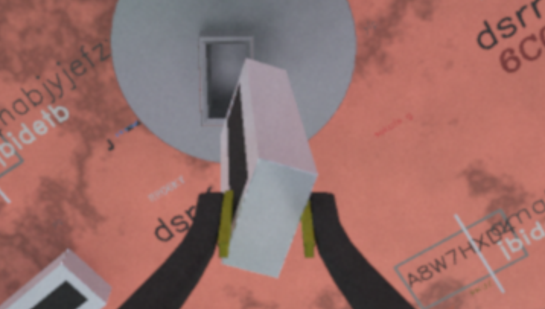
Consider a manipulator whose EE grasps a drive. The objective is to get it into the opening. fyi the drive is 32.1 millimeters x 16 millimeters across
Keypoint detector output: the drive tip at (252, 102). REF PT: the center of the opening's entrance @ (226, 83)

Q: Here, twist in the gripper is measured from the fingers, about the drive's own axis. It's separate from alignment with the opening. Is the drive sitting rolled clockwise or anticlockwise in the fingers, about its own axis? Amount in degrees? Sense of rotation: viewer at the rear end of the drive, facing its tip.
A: 18° clockwise

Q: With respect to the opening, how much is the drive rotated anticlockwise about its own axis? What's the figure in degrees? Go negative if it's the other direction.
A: -18

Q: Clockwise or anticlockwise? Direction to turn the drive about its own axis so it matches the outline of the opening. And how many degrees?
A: 18° anticlockwise

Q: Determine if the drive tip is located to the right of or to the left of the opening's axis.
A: right

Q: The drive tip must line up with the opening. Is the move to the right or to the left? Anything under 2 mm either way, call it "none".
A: left

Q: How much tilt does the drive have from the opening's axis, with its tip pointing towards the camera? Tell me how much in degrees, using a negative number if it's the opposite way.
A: 0

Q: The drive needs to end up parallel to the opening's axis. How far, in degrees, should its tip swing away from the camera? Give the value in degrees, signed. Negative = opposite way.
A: 0

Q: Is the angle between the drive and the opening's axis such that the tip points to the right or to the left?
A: left

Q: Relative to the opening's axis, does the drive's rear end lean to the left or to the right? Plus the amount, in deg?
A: 3° right
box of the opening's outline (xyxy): [205, 44, 246, 120]
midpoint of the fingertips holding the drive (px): (266, 196)
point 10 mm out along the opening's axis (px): (225, 90)
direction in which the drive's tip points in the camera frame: [-0.06, -0.37, 0.93]
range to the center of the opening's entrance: 30.4 cm
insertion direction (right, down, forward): [0.00, -0.37, 0.93]
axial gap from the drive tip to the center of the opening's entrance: 2.46 cm
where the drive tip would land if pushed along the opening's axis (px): (253, 83)
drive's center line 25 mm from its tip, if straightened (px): (251, 124)
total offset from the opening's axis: 1.15 cm
